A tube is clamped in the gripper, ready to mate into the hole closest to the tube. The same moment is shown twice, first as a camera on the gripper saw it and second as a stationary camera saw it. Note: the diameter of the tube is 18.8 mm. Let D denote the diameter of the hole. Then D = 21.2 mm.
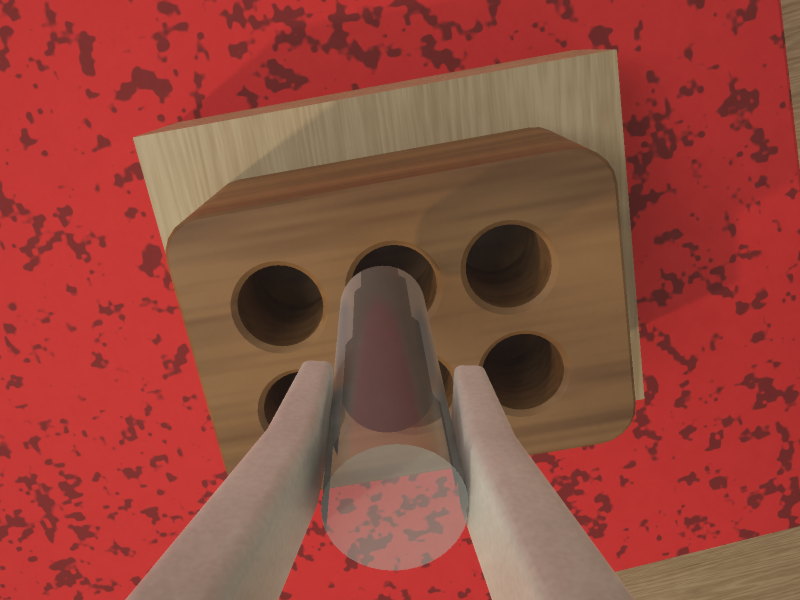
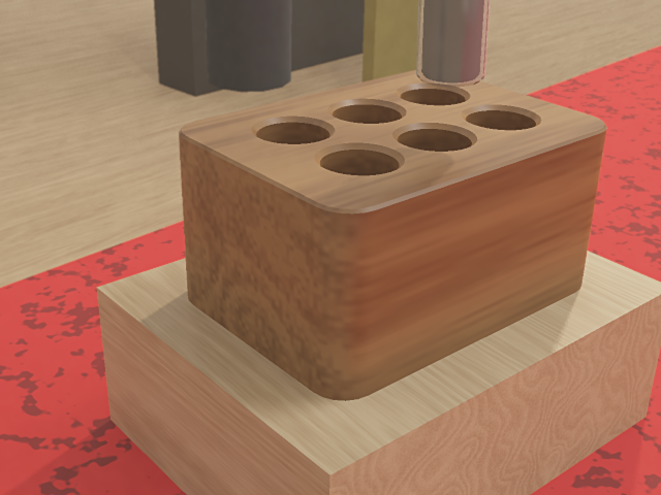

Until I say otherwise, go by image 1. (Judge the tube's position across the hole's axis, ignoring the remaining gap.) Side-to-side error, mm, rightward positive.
-2.8 mm
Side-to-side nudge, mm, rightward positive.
2.8 mm
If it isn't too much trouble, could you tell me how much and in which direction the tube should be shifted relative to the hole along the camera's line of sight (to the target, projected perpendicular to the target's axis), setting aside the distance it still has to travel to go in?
1.4 mm away from the camera
